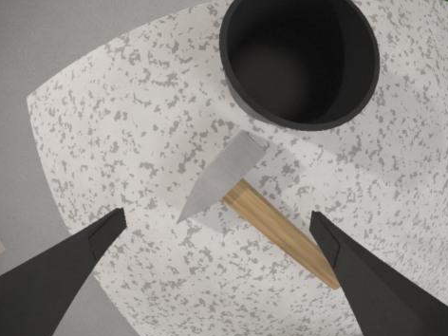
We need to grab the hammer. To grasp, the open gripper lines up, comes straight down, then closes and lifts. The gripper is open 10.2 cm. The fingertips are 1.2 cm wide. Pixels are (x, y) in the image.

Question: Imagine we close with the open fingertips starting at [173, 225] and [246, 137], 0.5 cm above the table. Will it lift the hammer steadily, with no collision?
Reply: No.
